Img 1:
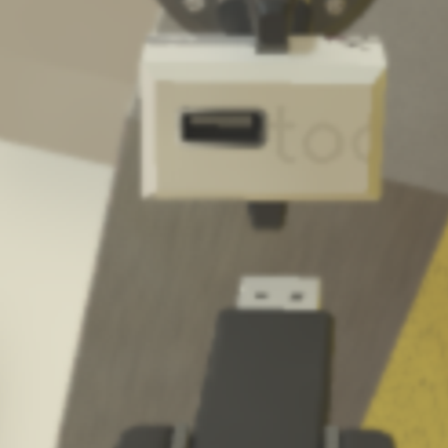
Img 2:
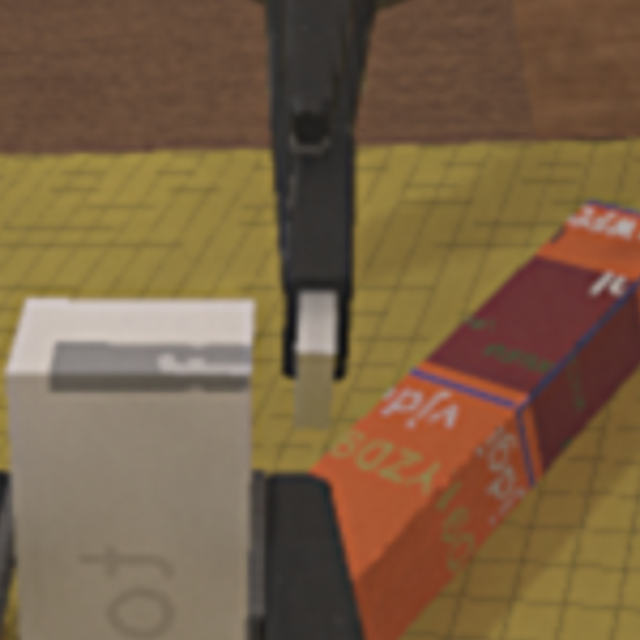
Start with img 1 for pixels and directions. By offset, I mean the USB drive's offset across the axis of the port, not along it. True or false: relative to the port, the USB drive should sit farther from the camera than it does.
False
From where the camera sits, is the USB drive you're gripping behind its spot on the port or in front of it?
Behind
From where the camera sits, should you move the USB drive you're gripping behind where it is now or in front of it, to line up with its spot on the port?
In front
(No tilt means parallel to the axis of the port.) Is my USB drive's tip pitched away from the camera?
No.
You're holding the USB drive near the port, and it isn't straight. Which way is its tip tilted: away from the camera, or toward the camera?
toward
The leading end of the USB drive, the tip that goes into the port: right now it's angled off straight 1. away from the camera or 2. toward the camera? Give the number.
2
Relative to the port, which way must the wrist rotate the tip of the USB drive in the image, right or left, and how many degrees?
Left, 5 degrees
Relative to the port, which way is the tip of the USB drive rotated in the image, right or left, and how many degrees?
Right, 5 degrees
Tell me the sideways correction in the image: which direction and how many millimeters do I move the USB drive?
Left, 9.8 mm
